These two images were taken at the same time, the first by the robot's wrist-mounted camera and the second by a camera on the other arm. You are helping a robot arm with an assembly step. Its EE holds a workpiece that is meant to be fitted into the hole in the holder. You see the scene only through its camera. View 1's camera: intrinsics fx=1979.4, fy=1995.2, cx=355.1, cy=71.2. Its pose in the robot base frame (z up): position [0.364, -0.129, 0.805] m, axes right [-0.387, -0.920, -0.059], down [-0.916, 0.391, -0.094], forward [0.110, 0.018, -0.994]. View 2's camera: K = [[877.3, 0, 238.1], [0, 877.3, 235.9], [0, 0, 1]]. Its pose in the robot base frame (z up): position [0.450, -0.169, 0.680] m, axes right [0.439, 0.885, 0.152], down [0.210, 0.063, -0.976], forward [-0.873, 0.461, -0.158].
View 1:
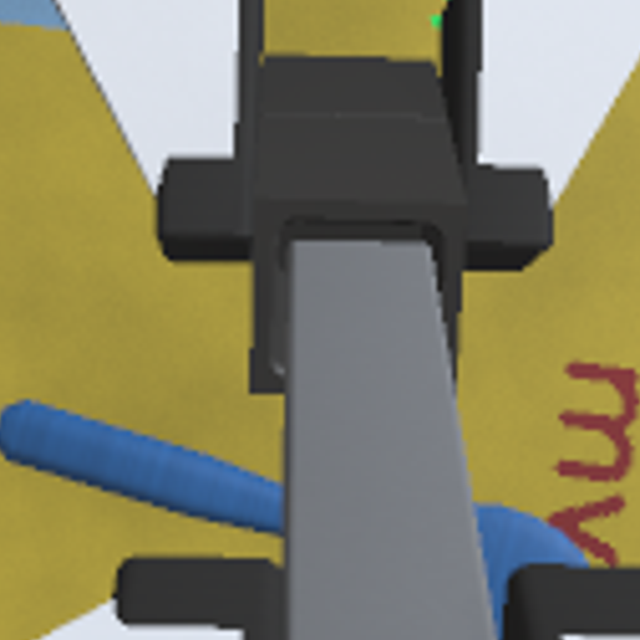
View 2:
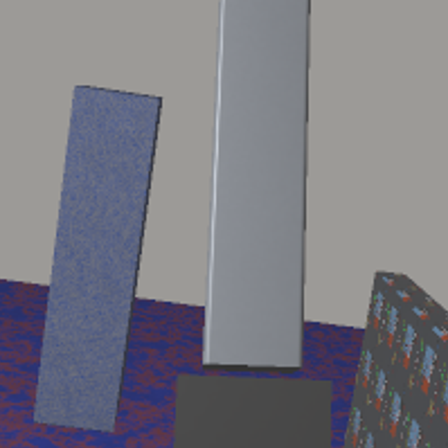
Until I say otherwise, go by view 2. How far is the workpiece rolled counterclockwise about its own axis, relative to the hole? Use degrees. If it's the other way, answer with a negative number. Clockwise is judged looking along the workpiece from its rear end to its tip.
0.0
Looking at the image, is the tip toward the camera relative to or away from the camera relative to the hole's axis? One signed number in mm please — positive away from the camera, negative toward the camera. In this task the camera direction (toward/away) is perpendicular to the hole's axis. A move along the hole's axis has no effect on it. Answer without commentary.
0.0
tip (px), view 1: (357, 308)
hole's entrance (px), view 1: (356, 300)
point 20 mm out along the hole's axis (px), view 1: (364, 414)
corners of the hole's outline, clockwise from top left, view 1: (278, 222), (440, 227), (432, 376), (274, 372)
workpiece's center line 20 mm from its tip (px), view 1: (365, 424)
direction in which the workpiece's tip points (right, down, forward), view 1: [-0.03, -0.29, 0.96]
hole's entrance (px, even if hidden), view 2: (249, 381)
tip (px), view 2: (250, 368)
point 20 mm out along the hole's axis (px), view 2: (255, 216)
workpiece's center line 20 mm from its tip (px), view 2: (255, 204)
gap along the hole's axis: 1.5 mm
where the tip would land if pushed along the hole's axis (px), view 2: (249, 381)
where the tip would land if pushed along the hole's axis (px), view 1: (356, 300)
